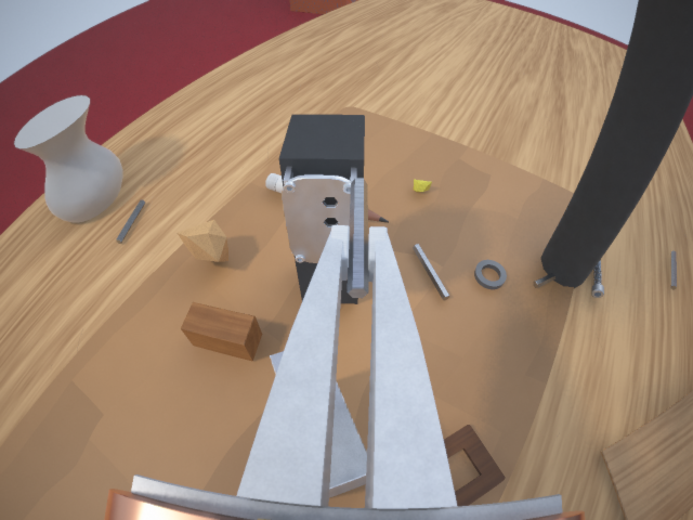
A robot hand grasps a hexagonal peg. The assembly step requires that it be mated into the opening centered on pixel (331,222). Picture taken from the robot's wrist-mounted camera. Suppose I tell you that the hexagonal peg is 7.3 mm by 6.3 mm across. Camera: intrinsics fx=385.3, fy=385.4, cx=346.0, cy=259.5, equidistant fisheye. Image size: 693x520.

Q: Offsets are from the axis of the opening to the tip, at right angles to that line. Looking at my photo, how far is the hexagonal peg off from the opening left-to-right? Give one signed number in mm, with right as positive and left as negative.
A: +12 mm
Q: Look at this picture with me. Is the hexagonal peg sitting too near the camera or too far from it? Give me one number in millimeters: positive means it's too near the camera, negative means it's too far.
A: +44 mm
